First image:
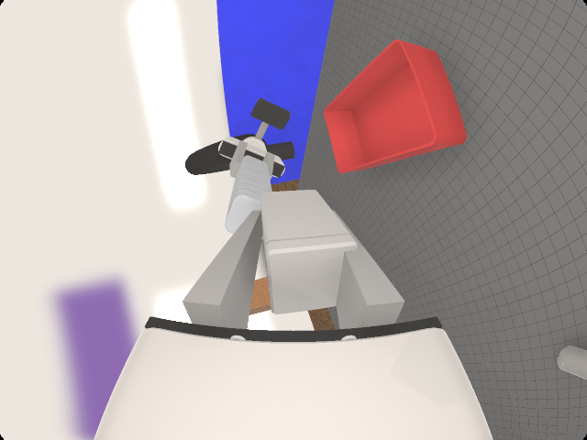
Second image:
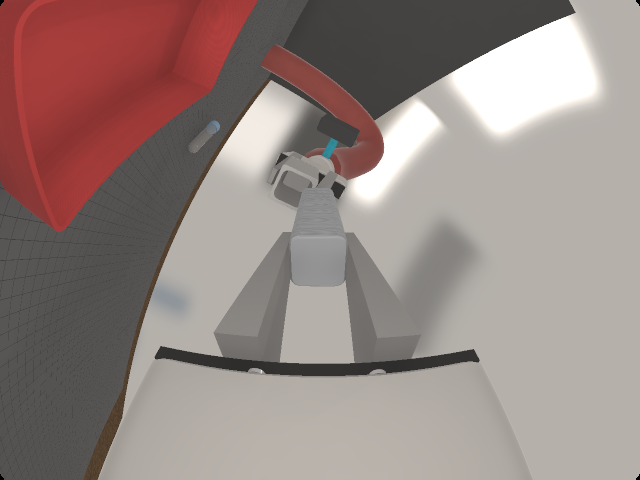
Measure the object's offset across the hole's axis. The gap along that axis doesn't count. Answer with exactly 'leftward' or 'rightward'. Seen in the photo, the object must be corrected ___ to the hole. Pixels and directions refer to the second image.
leftward
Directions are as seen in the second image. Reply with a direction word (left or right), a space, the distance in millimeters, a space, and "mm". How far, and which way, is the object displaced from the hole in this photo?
right 27.3 mm
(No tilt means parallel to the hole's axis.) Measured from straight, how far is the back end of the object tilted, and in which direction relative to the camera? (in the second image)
3°, toward the camera
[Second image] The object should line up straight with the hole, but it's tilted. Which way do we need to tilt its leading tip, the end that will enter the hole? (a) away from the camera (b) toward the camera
b
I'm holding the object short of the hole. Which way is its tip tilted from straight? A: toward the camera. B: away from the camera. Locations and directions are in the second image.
B
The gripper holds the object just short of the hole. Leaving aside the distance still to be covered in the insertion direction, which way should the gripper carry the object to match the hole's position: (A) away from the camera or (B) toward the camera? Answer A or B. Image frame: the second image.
B
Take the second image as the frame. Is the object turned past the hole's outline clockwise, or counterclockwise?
counterclockwise
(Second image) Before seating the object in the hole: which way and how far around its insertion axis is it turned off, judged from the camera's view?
counterclockwise 27°
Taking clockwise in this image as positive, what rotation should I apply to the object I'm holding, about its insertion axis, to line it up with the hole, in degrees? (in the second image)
+27°
